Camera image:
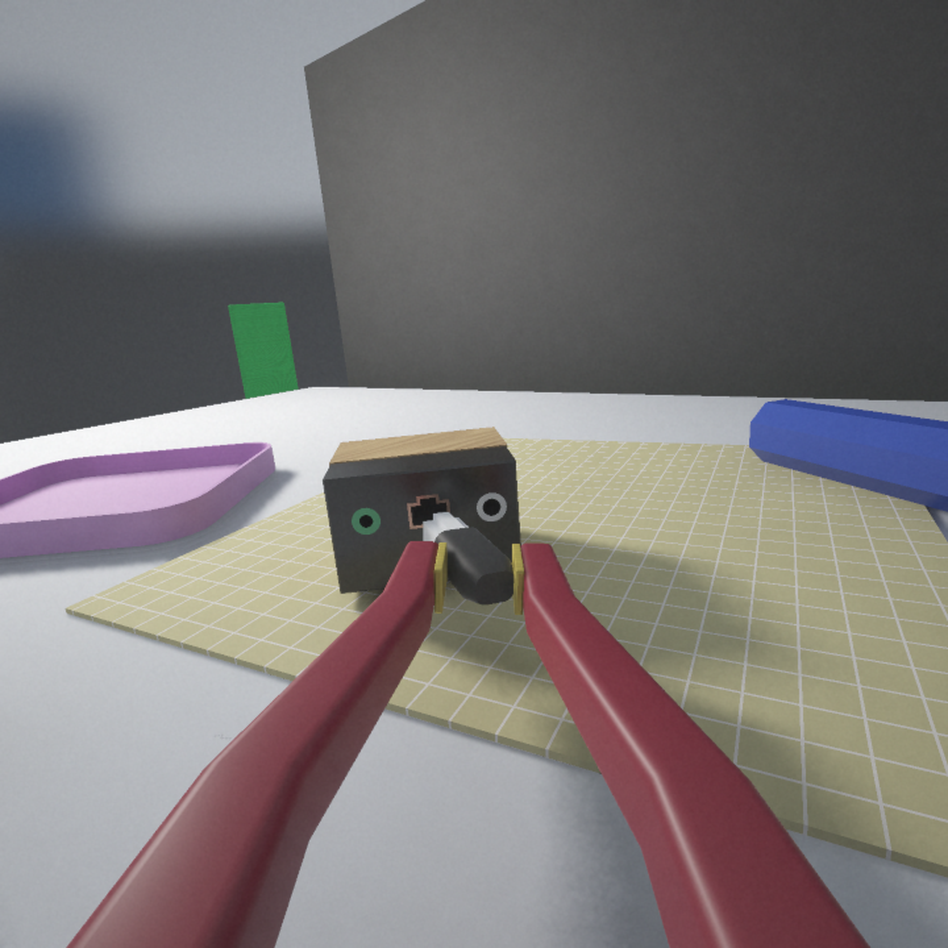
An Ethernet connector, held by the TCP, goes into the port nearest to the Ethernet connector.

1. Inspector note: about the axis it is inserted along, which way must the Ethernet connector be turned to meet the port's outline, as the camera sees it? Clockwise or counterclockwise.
counterclockwise
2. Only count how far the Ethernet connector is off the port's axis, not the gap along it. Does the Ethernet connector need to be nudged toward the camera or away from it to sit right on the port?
Toward it
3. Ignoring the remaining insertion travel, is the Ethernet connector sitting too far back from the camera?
Yes.
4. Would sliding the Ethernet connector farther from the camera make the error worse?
Yes
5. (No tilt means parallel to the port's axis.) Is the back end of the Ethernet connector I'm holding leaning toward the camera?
No.
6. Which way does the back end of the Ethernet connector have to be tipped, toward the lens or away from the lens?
Toward the lens
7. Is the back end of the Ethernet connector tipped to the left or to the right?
right
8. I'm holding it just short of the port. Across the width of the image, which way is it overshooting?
To the right.
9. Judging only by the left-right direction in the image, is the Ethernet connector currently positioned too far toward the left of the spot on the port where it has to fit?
No
